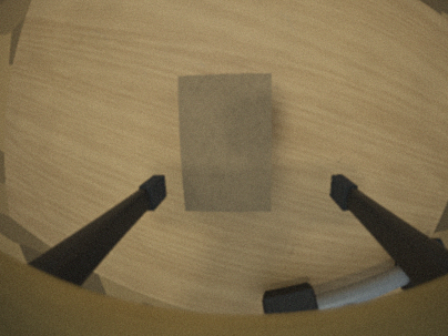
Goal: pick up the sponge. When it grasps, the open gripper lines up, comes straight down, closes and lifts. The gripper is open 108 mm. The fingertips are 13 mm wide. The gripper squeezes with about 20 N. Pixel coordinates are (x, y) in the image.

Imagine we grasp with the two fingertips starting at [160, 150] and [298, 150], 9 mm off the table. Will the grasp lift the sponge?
Yes
